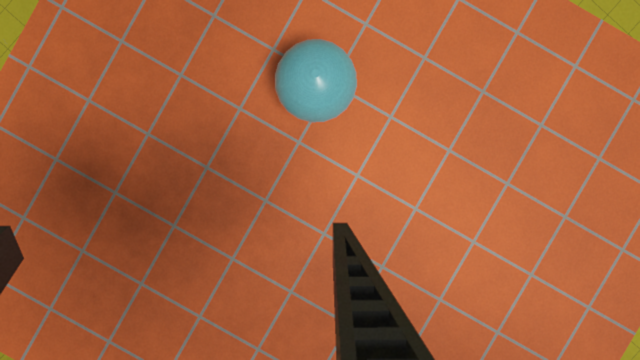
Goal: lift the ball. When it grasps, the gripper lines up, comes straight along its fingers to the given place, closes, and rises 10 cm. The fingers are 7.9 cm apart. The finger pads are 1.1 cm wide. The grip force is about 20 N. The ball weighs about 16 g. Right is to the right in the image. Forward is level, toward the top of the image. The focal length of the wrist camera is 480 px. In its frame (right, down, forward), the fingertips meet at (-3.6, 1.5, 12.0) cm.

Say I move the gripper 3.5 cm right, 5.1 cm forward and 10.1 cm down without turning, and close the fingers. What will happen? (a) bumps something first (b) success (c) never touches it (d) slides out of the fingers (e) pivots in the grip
b
